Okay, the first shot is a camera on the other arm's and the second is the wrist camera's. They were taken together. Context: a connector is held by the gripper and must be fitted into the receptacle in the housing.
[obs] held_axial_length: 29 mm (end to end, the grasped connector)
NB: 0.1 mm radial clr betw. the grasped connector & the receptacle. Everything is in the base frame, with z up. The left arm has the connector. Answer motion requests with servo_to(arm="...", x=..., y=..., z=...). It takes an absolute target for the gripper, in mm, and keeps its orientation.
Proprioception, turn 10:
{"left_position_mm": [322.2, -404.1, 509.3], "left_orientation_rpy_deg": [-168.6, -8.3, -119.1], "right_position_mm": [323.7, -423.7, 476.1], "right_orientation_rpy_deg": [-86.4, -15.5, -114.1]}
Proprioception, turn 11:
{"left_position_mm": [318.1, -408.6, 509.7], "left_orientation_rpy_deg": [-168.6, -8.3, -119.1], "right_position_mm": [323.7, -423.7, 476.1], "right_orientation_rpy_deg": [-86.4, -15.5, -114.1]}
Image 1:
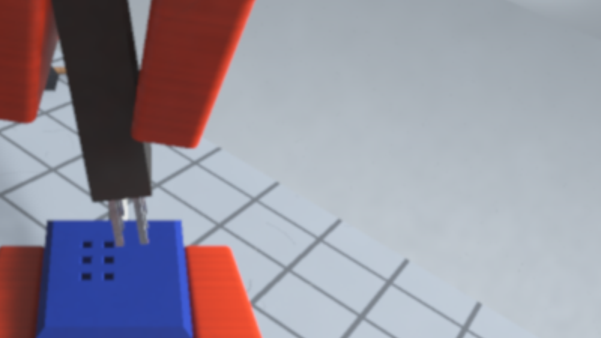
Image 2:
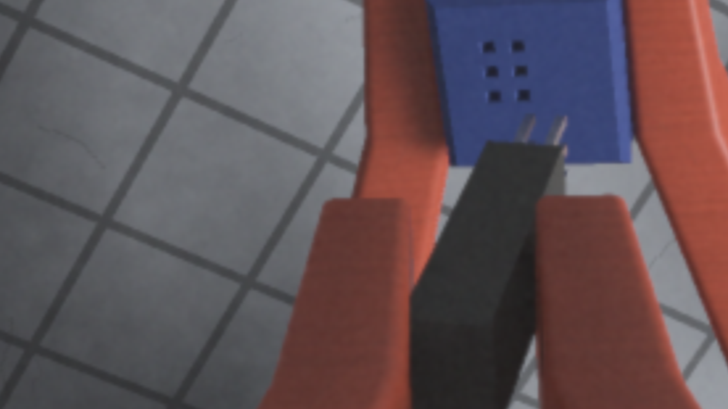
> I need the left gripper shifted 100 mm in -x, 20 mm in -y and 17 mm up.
servo_to(arm="left", x=218.1, y=-428.6, z=526.7)
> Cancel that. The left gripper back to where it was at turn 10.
servo_to(arm="left", x=322.2, y=-404.1, z=509.3)
